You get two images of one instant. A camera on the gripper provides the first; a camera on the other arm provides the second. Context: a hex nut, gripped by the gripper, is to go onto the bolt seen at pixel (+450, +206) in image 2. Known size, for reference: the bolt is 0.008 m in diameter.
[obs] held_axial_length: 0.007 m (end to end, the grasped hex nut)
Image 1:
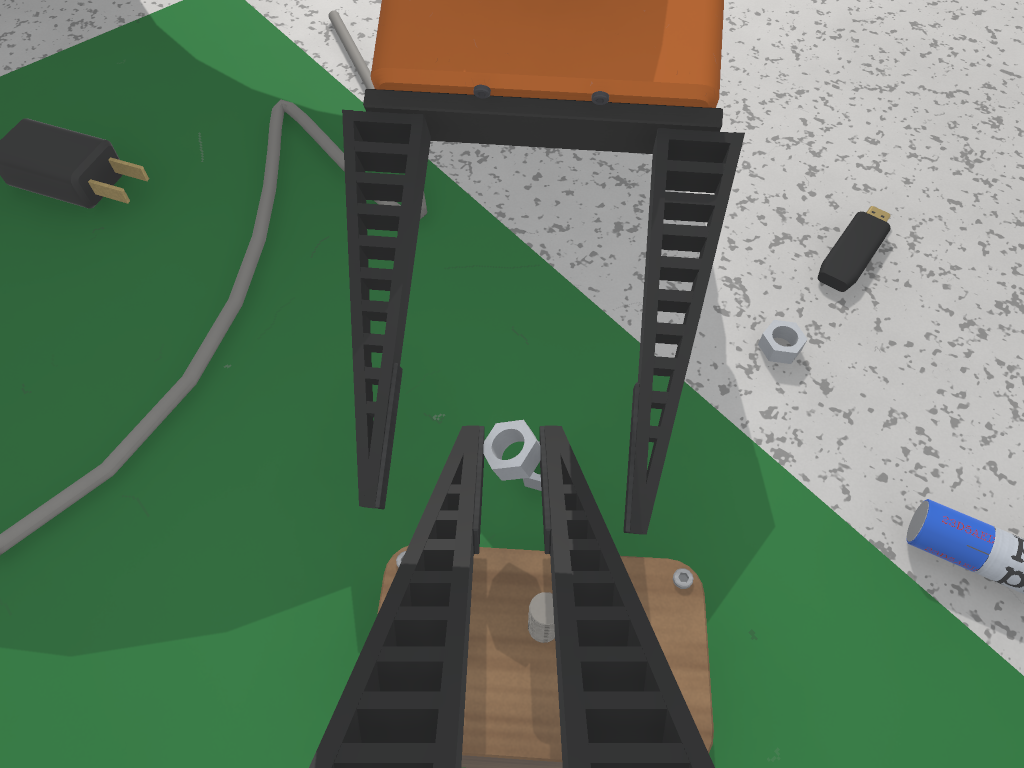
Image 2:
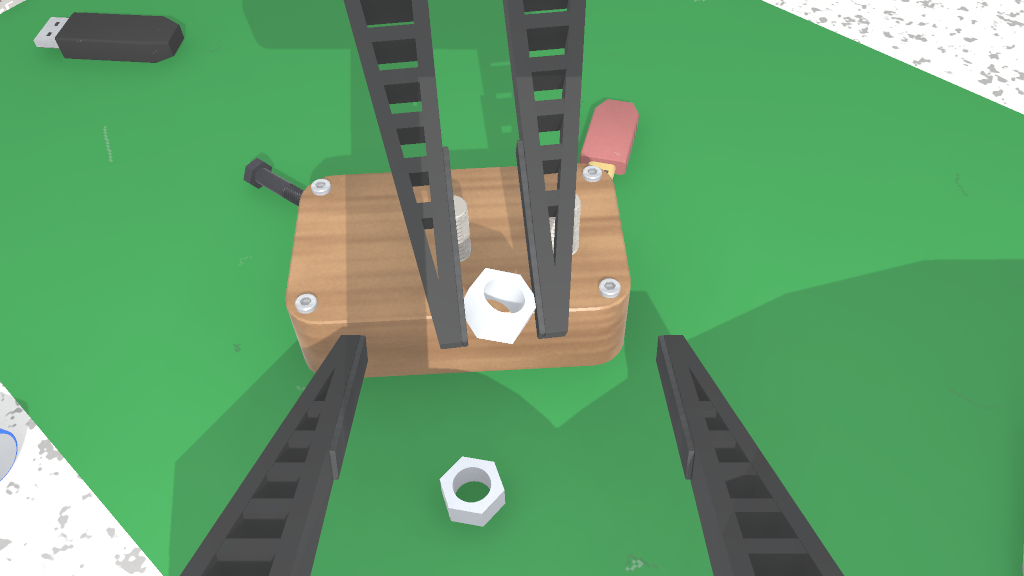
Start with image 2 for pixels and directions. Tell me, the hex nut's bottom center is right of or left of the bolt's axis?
Right

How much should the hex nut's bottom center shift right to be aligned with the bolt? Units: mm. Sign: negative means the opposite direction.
-7
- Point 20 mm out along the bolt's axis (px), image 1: (549, 579)
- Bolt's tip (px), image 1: (545, 608)
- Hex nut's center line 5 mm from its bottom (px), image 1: (510, 447)
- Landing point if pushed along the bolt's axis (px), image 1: (517, 464)
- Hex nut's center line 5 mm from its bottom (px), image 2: (501, 301)
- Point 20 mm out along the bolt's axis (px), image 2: (443, 140)
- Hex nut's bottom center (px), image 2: (493, 316)
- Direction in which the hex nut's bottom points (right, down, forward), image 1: [0.36, 0.52, 0.78]

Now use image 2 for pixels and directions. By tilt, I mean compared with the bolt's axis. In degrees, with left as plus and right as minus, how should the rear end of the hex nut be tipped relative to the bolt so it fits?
+21°

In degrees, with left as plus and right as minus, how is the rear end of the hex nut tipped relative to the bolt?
-21°
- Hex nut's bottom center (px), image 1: (517, 456)

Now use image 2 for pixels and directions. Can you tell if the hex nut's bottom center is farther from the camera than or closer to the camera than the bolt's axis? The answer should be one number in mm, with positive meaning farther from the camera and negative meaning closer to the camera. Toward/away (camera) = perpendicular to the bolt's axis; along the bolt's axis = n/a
-37

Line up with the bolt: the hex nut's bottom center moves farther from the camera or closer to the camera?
Farther
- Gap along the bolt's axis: 5 mm
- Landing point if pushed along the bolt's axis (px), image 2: (494, 330)

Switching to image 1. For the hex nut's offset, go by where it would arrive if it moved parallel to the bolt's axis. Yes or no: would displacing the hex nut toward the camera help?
Yes

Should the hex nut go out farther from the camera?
No

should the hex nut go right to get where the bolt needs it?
yes
